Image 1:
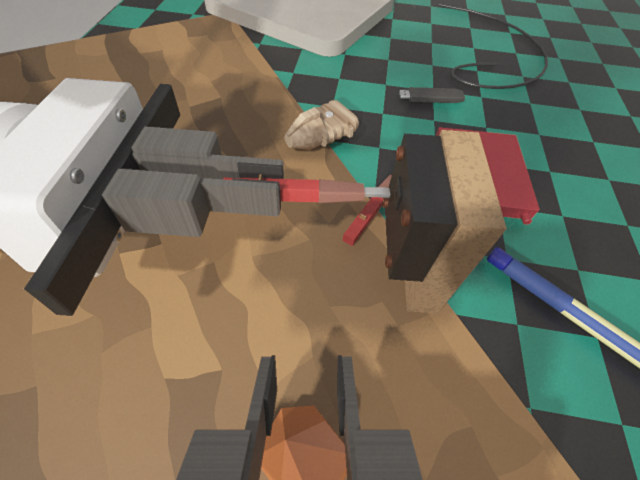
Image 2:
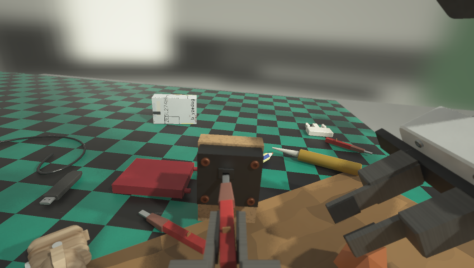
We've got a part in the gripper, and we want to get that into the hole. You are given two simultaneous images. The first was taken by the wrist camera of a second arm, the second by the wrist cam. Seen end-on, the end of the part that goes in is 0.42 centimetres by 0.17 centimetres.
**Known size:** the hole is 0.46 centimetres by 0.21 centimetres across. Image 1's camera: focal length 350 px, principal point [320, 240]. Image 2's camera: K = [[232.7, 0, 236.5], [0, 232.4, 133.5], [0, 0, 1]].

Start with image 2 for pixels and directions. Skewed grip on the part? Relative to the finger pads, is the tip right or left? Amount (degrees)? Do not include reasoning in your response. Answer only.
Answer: 3.5° left
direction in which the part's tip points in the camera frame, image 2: [-0.06, -0.39, 0.92]
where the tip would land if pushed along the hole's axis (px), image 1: [396, 193]
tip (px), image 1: [389, 192]
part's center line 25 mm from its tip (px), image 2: [226, 201]
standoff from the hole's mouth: 0.003 m
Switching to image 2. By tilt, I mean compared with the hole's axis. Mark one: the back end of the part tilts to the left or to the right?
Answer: right
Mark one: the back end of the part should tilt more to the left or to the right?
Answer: left
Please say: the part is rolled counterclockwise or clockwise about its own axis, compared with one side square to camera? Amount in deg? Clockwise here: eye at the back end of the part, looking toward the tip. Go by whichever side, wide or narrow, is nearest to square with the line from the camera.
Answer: Can't tell exactly from this view: probably between 9.0° clockwise and 34.0° counterclockwise. A closer look or another angle would help.
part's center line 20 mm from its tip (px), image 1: [338, 191]
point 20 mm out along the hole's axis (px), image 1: [345, 189]
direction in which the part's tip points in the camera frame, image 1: [1.00, 0.02, 0.02]
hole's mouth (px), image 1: [396, 193]
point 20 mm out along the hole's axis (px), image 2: [224, 192]
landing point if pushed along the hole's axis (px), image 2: [225, 173]
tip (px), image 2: [225, 176]
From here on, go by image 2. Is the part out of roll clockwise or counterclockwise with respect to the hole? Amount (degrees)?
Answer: Can't tell exactly from this view: probably between 12.0° clockwise and 21.0° counterclockwise. I'd look again from closer, or from another side.
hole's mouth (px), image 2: [225, 174]
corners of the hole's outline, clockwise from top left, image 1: [396, 187], [397, 195], [396, 199], [395, 190]
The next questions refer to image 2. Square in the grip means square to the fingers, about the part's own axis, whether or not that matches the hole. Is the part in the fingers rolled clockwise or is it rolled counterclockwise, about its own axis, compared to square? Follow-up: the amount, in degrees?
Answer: Hard to tell from this view: probably between 13.0° clockwise and 20.0° counterclockwise. I'd look again from closer, or from another side.
